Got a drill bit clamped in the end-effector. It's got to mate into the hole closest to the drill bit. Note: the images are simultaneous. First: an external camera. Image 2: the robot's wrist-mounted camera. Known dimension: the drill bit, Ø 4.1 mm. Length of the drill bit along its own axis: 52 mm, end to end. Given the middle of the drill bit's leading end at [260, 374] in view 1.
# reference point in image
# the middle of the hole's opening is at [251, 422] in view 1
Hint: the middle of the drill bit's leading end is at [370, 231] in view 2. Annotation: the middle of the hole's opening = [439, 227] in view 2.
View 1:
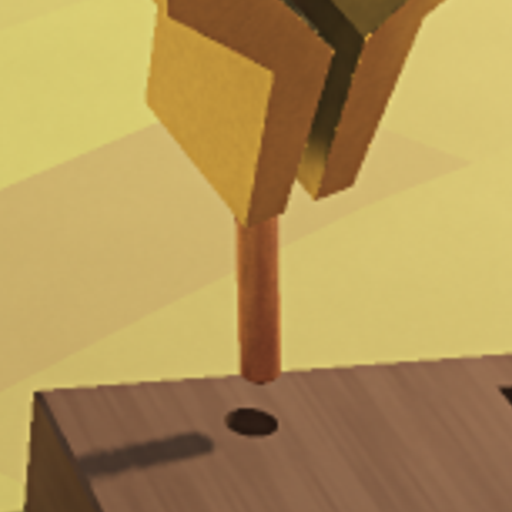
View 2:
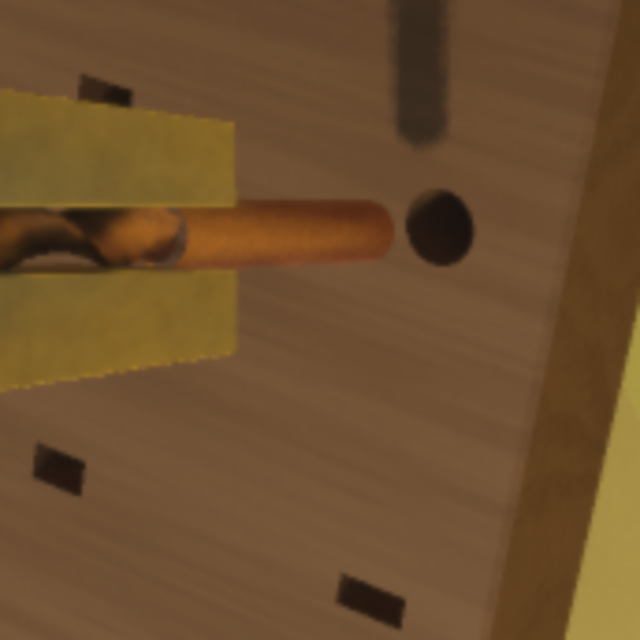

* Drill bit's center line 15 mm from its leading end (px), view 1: [257, 244]
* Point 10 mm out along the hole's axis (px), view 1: [261, 335]
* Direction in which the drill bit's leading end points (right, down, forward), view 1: [0.08, 0.86, 0.50]
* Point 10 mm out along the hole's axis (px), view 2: [362, 251]
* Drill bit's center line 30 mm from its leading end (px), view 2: [81, 236]
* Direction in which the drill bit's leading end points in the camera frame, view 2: [0.49, -0.09, 0.87]
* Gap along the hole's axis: 6.5 mm
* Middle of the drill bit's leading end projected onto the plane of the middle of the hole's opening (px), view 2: [420, 216]
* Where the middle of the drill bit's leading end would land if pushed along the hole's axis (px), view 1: [253, 431]

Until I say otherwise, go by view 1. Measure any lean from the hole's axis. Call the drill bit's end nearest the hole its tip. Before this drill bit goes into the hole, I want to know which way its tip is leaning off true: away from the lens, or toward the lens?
Away from the lens

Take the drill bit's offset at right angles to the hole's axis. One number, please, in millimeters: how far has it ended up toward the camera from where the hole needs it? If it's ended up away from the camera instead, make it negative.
+1.6 mm

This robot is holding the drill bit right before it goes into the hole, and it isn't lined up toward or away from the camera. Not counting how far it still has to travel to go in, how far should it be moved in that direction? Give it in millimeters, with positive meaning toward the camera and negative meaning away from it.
-1.6 mm

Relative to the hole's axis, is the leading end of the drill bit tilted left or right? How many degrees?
Right, 7°

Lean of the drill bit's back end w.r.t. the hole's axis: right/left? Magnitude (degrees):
Left, 7°
